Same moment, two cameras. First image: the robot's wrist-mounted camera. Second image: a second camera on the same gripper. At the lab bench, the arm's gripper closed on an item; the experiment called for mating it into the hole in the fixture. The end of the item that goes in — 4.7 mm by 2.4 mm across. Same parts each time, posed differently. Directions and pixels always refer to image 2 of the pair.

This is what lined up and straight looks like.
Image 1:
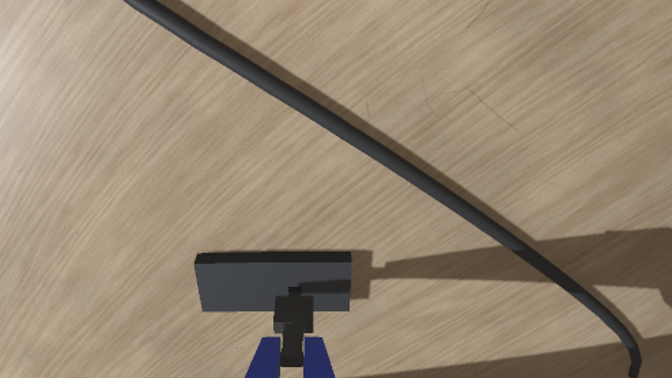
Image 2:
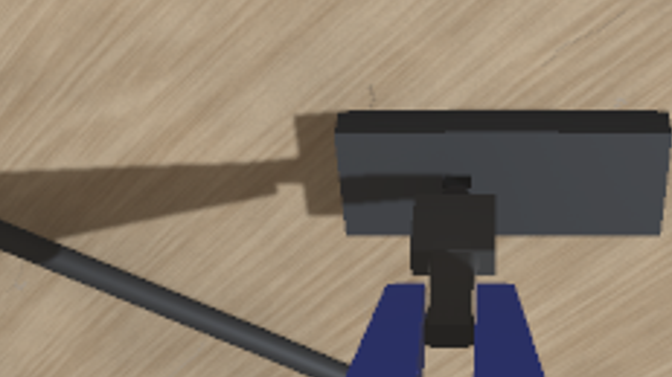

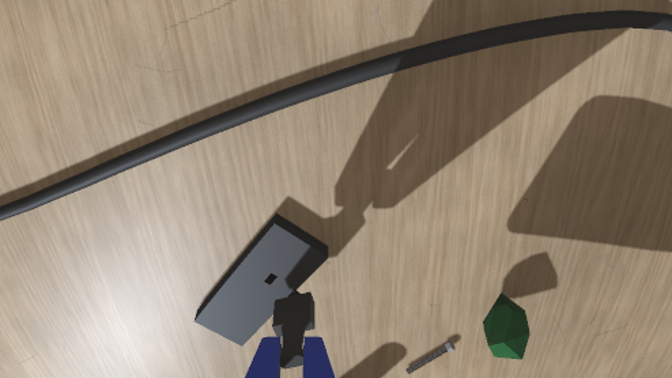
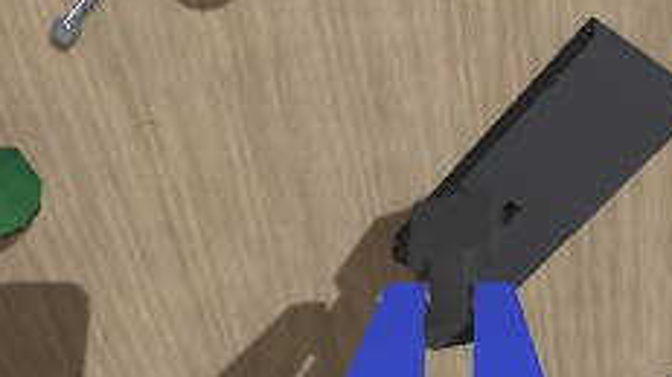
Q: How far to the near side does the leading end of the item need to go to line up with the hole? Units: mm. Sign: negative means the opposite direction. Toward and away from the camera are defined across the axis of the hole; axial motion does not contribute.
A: -6.4

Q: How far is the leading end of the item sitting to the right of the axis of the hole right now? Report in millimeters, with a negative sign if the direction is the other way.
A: -9.1

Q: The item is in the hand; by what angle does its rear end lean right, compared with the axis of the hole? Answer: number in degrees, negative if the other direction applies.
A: -1

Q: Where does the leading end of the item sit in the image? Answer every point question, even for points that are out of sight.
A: (456, 187)
